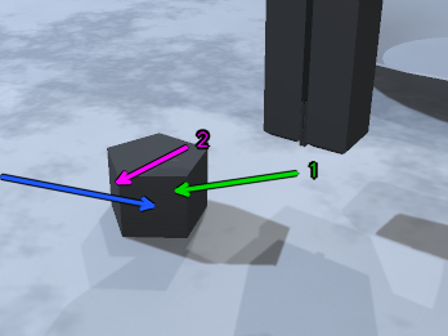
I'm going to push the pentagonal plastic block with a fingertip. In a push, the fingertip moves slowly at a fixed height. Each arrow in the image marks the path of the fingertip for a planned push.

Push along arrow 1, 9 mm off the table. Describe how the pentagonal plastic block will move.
It slides along with almost no turn.
